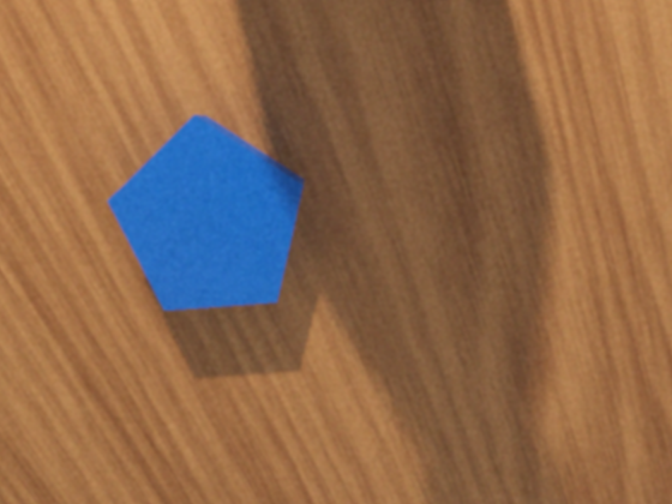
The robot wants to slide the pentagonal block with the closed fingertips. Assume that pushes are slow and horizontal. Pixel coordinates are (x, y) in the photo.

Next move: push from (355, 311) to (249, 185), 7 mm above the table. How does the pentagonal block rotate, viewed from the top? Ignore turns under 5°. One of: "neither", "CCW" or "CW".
CCW
